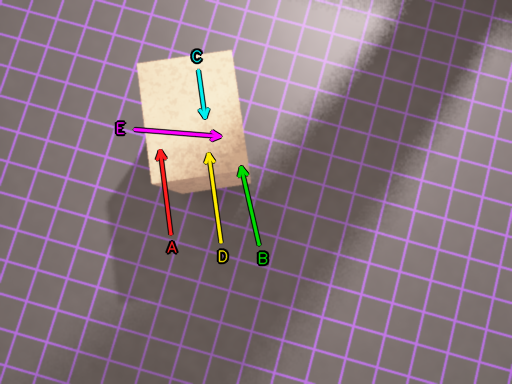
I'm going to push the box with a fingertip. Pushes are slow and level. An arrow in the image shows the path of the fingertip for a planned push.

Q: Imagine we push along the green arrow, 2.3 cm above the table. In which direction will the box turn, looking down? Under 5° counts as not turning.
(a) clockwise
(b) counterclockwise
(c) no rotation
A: b
